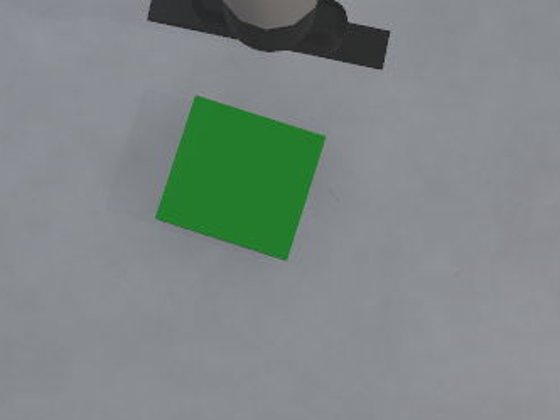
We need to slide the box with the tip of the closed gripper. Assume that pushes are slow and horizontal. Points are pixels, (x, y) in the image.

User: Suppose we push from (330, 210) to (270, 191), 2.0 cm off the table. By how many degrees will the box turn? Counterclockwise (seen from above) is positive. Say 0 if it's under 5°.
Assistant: 0
